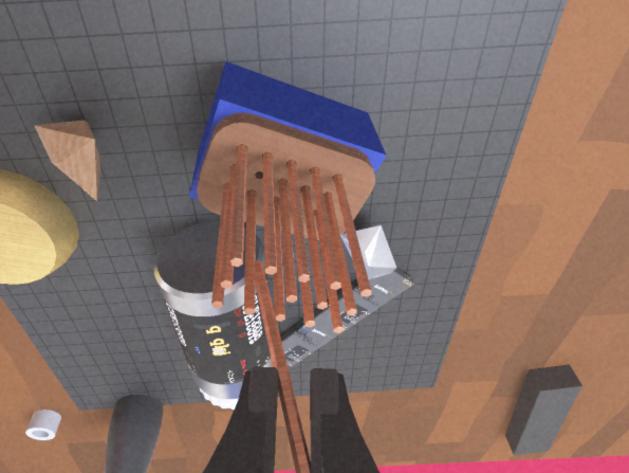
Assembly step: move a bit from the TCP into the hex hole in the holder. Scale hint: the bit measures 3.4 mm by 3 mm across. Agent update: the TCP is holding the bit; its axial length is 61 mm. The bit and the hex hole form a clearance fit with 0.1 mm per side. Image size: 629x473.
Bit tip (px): (256, 264)
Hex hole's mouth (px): (259, 175)
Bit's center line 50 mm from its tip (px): (295, 433)
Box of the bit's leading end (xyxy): [251, 260, 262, 267]
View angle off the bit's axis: 47°
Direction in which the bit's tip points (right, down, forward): [-0.21, -0.63, 0.74]
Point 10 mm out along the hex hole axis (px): (259, 191)
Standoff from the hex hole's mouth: 44.1 mm
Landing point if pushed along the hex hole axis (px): (257, 179)

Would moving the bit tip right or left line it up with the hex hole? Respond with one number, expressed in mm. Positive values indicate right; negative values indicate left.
+0.8

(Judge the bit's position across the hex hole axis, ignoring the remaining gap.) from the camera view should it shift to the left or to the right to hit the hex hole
to the right

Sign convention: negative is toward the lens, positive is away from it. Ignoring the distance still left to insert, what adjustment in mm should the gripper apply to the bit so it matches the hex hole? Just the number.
-1.9

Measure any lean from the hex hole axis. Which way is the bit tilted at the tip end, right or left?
Left

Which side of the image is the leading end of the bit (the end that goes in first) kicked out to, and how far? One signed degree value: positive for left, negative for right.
10°

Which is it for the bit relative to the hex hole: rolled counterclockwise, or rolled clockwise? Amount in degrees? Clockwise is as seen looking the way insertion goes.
Unclear from this view: probably between 16° counterclockwise and 49° counterclockwise. I'd look again from closer, or from another side.
